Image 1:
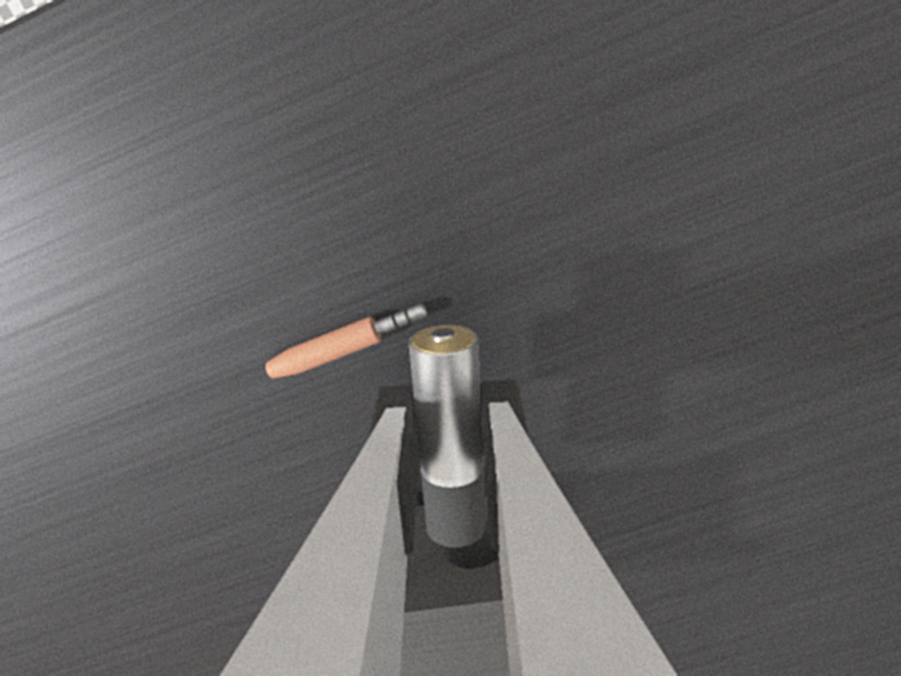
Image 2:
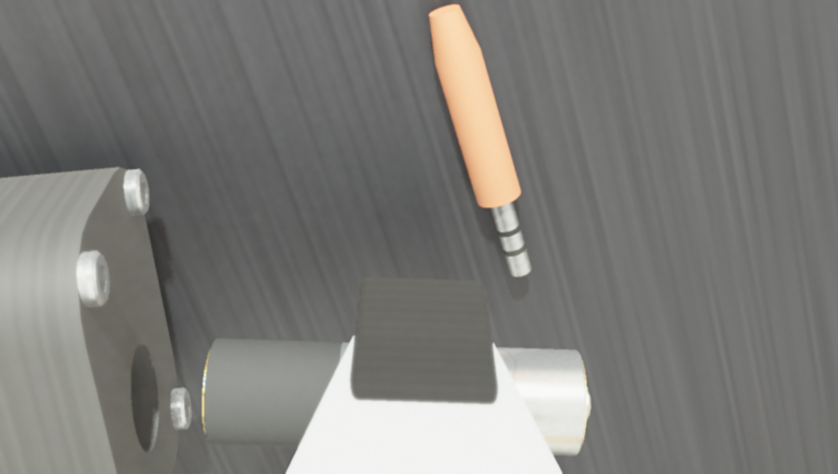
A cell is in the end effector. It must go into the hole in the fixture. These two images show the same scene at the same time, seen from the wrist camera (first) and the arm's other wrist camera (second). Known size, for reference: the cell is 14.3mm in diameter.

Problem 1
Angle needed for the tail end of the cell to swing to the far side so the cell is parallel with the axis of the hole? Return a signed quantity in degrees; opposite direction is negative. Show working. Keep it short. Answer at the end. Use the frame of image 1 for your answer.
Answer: If it were straight, the cell would be seen about 52° from end-on
It's seen about 48° from end-on
Its tail end leans 52 - 48 = 4° to the near side, so its tip points to the far side
=> 4
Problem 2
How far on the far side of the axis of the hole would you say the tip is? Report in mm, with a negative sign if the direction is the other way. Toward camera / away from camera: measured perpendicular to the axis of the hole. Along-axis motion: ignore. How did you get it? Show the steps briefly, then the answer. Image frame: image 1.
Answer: Image 1: tip at (456, 526), hole at (474, 546)
Image 2: tip at (212, 390), hole at (145, 397)
Let g be the gap along the axis, d the offset away from image 1's camera, and s the offset to the right in image 1
s ≈ -3.4 mm
In image 1 it looks 5.3 mm out along the axis: 0.77 g + 0.64 d + 0.01 s = 5.3
In image 2 it looks 0.0 mm across the axis (down is positive): -0.62 d + 0.78 s = 0.0
Solving: g = 10.5 mm, d = -4.3 mm
=> -4.3
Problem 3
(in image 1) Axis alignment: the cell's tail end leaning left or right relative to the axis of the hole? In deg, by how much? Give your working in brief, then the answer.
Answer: Tip at (456, 526)
50 mm back along its center line: (443, 338)
If it were straight, that would be at (417, 334)
The difference has a component of 24.5 px right
At about 4.79 px/mm, that's 24.5 / 4.79 = 5.1 mm
Its tail end leans asin(5.1 / 50) = 6° that way, so its tip points left
=> right, 6°
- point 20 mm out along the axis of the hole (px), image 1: (461, 480)
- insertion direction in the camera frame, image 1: [0.17, 0.92, 0.35]
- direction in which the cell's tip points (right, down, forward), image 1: [0.06, 0.91, 0.41]
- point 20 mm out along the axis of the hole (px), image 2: (286, 383)
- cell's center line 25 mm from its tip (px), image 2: (395, 396)
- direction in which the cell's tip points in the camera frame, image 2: [-1.00, -0.03, -0.02]
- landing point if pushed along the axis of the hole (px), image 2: (135, 398)
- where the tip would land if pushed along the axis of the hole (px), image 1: (463, 561)
